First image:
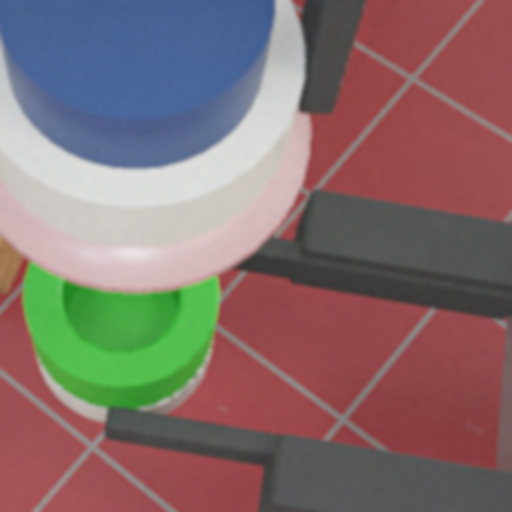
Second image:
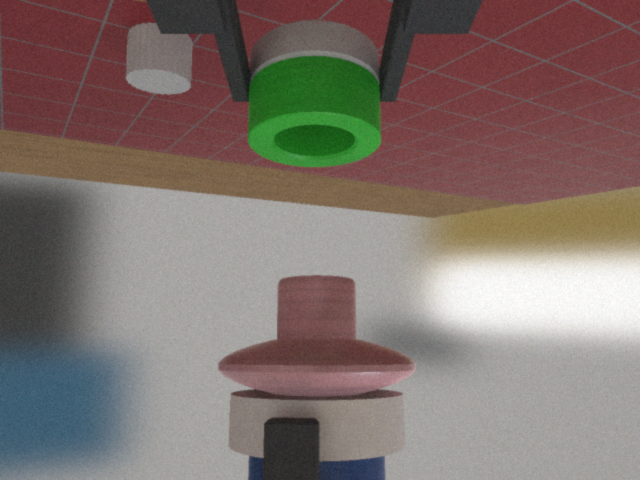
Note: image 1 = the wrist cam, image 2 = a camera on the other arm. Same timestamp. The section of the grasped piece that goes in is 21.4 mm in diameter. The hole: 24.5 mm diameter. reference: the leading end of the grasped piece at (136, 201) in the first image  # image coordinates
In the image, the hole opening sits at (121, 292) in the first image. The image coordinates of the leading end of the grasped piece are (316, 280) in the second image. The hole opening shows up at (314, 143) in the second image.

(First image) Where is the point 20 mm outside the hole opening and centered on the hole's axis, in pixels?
(119, 250)

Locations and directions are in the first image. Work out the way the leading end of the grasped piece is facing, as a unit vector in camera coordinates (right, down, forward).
[0.00, 0.29, 0.96]

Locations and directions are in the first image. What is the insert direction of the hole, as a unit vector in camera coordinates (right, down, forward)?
[0.00, 0.29, 0.96]

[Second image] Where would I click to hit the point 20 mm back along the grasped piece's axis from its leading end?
(316, 355)

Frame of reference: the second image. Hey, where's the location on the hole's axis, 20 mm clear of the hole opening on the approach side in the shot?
(314, 207)

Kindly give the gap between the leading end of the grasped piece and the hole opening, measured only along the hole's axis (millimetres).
42

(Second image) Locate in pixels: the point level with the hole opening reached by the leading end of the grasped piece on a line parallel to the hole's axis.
(316, 138)

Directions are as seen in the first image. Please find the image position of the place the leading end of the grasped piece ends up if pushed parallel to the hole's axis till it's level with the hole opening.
(138, 297)

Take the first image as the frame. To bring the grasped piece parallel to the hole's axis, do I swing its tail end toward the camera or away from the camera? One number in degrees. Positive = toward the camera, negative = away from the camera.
0.0

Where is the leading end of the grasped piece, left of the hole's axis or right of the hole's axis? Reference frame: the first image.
right

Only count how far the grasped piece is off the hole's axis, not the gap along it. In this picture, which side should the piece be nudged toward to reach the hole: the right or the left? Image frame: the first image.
It should be nudged toward the left.

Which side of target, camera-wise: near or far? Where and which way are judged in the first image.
Near.

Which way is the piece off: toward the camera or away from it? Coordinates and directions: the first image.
Toward the camera, 1 mm.

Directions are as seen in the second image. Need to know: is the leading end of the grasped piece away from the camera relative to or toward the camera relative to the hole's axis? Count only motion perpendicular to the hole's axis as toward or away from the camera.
toward

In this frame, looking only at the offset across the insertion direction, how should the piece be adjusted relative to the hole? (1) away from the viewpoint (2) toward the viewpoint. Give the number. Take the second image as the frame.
1
